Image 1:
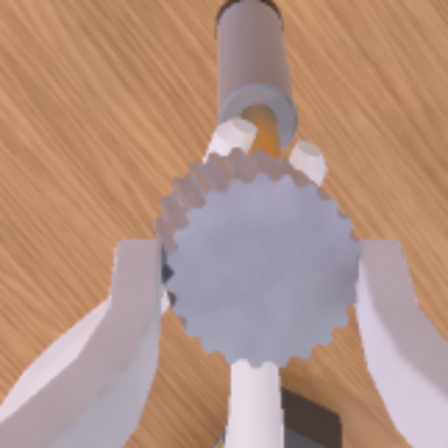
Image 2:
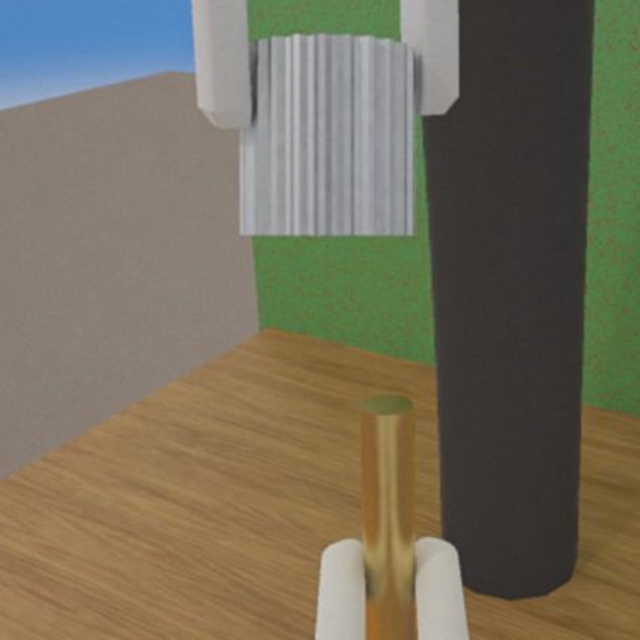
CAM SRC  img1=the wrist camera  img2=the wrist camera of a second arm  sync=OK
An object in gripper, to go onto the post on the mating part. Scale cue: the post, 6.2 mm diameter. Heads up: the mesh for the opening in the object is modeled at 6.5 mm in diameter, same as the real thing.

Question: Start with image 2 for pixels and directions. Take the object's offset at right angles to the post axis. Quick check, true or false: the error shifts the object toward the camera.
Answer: False
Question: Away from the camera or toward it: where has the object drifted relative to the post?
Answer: Away from it
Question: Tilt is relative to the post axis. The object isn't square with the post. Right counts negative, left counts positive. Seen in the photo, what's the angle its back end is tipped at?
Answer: -2°
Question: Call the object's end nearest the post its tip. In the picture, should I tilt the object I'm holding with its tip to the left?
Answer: No
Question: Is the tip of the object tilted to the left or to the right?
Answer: The tip is tilted to the left.
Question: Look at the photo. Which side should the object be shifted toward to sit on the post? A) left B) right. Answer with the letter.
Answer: B
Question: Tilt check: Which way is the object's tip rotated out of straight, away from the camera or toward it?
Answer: The tip is rotated 13° toward the camera.
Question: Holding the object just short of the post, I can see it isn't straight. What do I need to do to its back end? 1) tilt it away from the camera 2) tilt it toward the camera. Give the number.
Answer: 2
